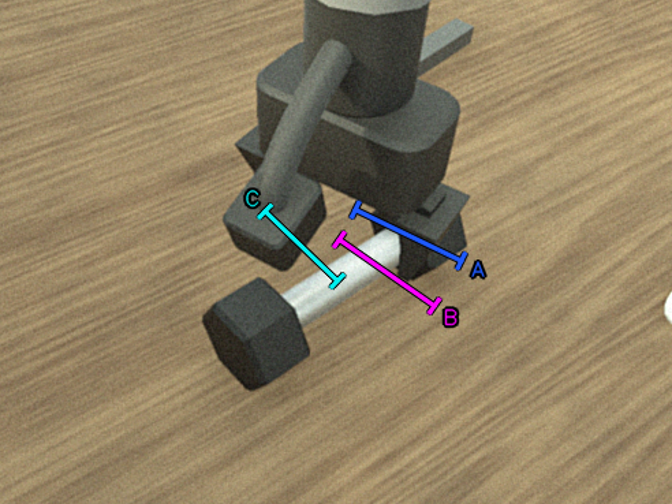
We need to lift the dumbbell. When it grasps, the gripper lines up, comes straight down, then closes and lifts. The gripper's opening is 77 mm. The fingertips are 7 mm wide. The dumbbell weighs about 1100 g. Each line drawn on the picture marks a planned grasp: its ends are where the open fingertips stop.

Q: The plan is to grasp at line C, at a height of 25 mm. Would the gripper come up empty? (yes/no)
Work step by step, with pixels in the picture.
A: Open fingertips: (265, 211) and (337, 280)
Way in: a finger hits the dumbbell at (337, 270).
Answer: yes
